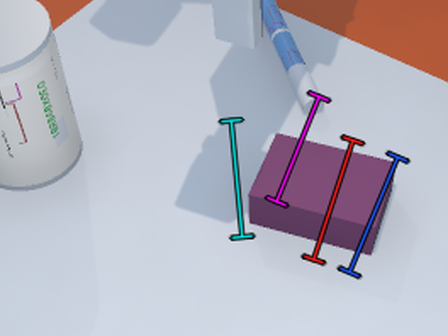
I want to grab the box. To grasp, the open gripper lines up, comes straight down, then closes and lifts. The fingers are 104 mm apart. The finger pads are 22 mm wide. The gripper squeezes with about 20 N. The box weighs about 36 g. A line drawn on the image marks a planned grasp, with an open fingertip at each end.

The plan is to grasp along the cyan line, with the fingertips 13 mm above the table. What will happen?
A finger catches its edge, and pushes it aside.
